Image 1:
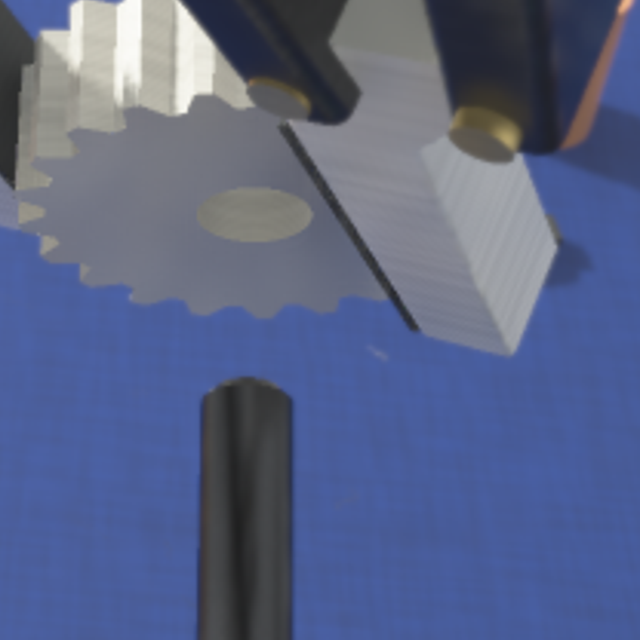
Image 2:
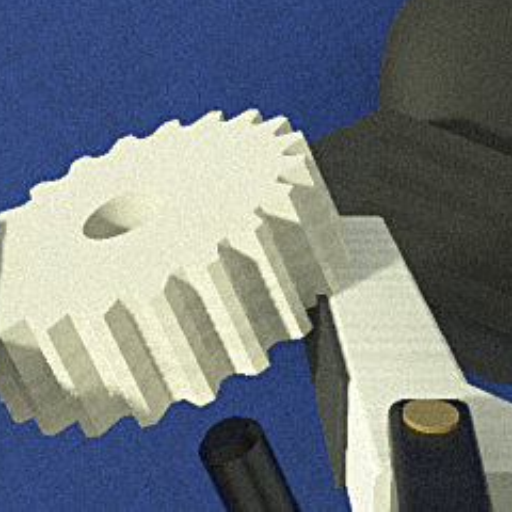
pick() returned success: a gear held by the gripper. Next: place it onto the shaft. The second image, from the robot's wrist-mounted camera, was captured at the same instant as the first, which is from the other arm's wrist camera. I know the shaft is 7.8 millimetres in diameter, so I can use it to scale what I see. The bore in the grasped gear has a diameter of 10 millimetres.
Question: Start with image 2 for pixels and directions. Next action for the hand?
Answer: It's lined up and straight, so push it straight on.
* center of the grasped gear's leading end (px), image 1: x=254, y=215
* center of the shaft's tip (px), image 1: x=247, y=390
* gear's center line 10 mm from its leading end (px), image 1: x=254, y=116
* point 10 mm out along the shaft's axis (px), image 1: x=248, y=283
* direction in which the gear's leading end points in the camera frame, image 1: [-0.01, 0.90, -0.44]
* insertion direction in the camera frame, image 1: [-0.01, 0.89, -0.45]
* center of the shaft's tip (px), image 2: x=225, y=432
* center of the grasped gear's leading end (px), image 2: x=171, y=308
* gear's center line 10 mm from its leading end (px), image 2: x=134, y=231
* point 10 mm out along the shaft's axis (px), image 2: x=190, y=358
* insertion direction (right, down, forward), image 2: [0.41, 0.88, 0.22]
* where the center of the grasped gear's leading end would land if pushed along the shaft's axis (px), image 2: x=230, y=431
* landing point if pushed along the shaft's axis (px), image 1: x=252, y=388

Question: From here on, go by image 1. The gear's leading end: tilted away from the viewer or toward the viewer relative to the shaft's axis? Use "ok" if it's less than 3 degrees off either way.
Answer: ok
